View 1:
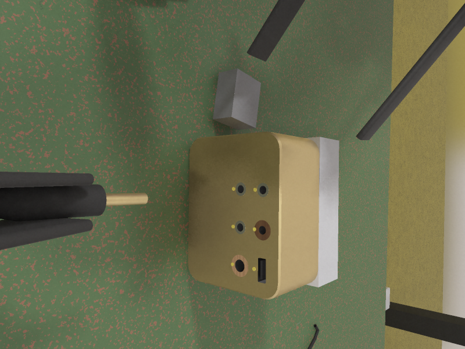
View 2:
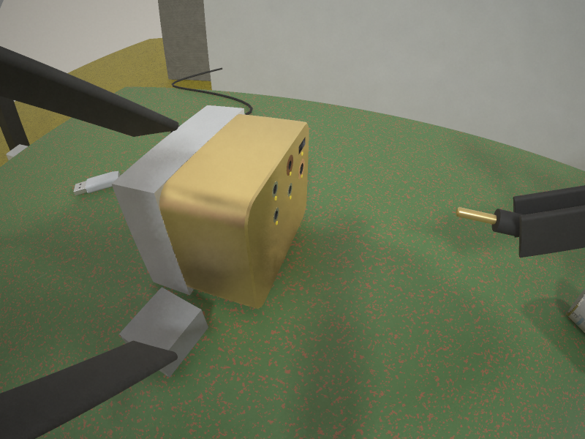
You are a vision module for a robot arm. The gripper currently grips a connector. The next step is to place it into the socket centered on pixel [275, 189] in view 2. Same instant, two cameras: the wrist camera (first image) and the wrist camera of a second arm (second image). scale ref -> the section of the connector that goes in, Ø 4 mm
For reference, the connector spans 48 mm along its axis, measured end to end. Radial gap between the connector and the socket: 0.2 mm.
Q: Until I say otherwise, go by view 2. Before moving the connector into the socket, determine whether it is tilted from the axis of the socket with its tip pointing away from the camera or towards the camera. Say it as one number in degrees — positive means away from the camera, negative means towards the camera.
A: 1
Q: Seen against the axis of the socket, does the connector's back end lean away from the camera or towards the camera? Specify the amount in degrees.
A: 1° towards
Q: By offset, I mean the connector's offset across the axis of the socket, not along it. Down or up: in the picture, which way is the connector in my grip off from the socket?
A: up
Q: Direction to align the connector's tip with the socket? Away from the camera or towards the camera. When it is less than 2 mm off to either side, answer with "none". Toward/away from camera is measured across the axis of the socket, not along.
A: away
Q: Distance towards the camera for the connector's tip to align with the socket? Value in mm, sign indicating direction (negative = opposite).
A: -2.7
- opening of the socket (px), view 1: (262, 190)
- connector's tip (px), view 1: (145, 198)
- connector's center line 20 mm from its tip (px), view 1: (91, 200)
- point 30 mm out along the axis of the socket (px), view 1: (223, 191)
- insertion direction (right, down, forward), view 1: [0.65, 0.02, 0.76]
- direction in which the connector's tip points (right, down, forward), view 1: [0.64, 0.02, 0.77]
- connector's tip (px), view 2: (456, 211)
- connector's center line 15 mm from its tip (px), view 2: (489, 218)
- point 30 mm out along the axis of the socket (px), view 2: (342, 202)
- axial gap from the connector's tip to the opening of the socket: 77.5 mm
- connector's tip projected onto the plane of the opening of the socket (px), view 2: (275, 174)
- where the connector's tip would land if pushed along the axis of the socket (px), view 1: (273, 193)
